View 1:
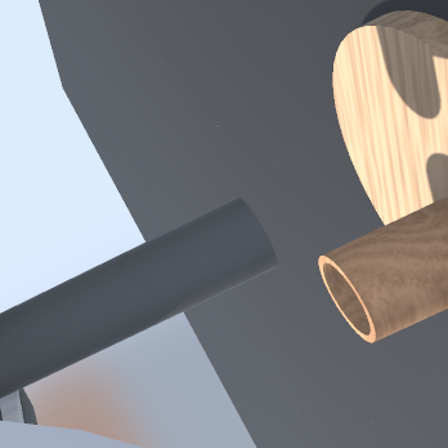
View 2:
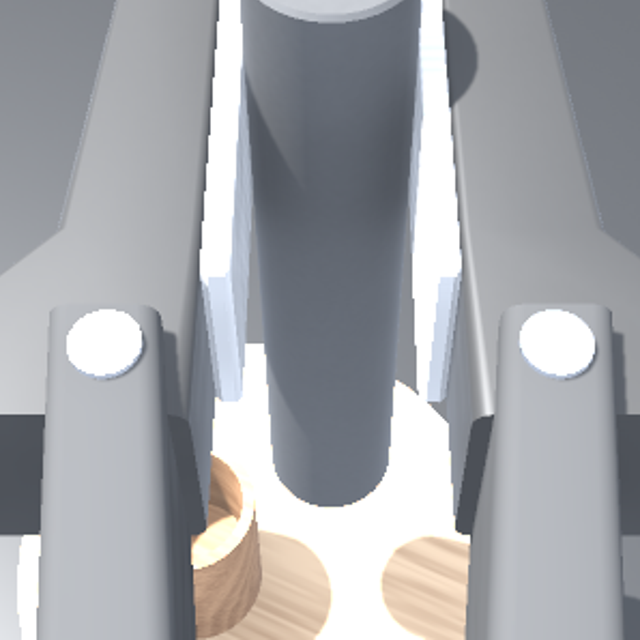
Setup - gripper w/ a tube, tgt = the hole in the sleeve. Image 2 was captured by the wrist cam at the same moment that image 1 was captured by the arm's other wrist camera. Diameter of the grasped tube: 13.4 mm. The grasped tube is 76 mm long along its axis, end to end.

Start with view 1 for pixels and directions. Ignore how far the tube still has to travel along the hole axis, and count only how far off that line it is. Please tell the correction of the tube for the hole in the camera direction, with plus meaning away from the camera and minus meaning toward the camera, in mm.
+6 mm

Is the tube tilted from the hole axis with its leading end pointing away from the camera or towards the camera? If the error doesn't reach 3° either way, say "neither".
neither

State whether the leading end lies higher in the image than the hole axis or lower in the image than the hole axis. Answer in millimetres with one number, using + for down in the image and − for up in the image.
-16

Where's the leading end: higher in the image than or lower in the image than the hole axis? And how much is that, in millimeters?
16 mm higher
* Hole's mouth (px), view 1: (346, 298)
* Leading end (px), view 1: (256, 232)
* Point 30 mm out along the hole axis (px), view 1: (183, 374)
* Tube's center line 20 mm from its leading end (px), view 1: (147, 284)
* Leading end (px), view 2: (330, 452)
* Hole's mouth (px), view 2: (184, 502)
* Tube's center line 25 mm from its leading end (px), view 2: (330, 335)
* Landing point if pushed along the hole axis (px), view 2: (330, 486)
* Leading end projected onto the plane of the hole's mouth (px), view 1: (303, 209)

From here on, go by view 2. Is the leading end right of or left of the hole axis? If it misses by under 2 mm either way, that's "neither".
Right

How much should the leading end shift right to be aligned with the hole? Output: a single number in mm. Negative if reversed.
-17
